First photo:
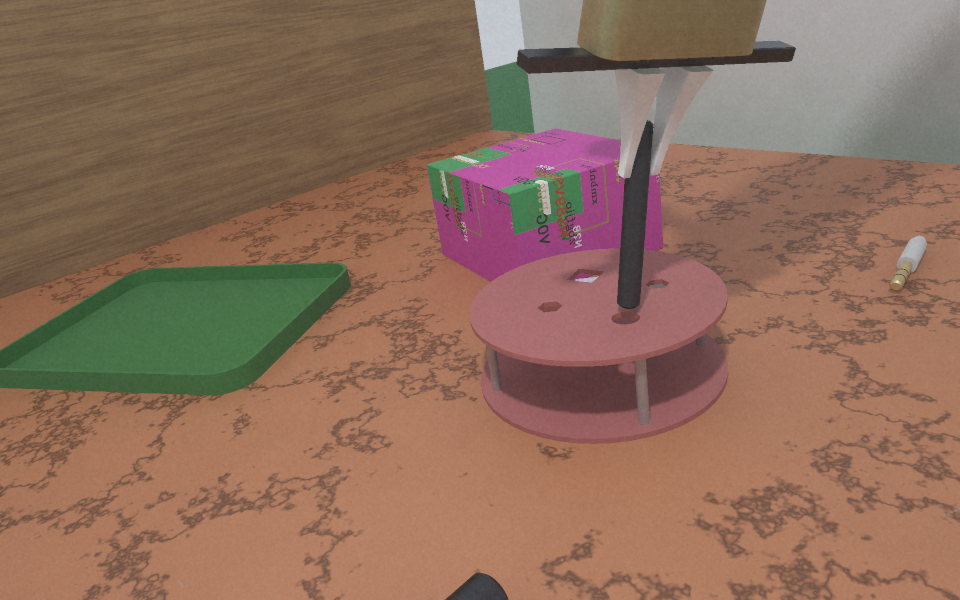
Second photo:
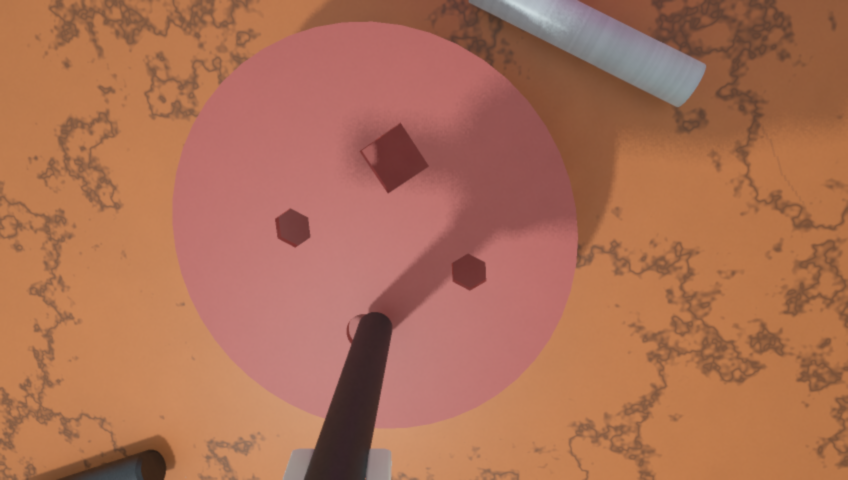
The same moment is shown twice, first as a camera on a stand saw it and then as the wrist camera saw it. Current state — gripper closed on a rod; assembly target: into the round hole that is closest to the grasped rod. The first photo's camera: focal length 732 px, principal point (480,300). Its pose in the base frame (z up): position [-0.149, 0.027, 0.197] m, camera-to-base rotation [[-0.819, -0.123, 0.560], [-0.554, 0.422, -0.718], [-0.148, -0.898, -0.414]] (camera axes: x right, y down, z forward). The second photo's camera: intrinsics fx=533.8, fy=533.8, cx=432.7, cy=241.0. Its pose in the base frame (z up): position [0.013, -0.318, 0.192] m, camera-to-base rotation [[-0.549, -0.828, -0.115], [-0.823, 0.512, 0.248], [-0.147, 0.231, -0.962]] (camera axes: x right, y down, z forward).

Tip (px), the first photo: (628,305)
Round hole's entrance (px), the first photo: (625,317)
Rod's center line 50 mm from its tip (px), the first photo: (635,198)
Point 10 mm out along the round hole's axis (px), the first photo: (624,298)
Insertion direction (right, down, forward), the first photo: [0.15, 0.90, 0.41]
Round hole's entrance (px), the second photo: (366,333)
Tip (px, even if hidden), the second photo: (375,326)
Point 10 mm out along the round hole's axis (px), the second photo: (356,346)
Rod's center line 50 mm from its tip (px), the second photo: (350,419)
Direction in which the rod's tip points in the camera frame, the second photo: [0.00, -0.24, 0.97]
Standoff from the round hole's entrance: 3.4 mm
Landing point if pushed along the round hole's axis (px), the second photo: (378,322)
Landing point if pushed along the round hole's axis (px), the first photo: (628,312)
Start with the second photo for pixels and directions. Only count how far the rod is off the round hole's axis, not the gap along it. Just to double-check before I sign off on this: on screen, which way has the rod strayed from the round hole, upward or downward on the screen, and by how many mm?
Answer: Upward, 3.9 mm
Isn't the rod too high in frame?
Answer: Yes
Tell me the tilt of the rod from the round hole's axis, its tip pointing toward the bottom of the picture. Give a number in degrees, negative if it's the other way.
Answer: 0
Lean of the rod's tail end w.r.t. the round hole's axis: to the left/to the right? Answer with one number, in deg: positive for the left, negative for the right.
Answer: -8
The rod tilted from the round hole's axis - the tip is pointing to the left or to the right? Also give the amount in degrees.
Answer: Left, 8 degrees
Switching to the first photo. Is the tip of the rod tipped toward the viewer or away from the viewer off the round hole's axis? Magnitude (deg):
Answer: Toward, 4 degrees
